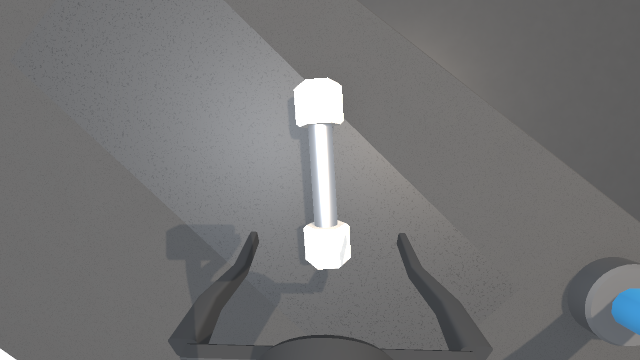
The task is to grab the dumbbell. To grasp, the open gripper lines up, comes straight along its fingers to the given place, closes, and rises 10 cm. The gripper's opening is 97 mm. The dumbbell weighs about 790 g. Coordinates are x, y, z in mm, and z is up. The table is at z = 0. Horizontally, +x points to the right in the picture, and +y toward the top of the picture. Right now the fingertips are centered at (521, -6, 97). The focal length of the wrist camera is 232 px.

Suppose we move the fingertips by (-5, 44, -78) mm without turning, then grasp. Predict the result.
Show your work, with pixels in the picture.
Open fingertips: (275, 169) and (370, 169)
Their height above the table: 19 mm
Way in: clear.
The fingers overlap it by 17 mm from their tips.
Width at the pads: 24 mm
Once gripped, the pads press on it about 5° from head-on.
Weight: about 790 g
Center of mass: (323, 175)
The pads can hold that.
Answer: It's held firmly, and lifts cleanly.

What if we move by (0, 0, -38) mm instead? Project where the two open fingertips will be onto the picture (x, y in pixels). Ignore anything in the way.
(271, 222) and (384, 223)

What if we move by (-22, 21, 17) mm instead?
(215, 213) and (371, 214)

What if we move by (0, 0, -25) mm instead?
(267, 227) and (387, 228)

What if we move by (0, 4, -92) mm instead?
(283, 205) and (372, 205)

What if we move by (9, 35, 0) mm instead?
(269, 188) and (412, 188)

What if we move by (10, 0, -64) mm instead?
(288, 215) and (388, 216)

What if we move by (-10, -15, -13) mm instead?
(250, 250) and (377, 252)

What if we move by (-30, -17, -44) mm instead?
(240, 239) and (348, 240)
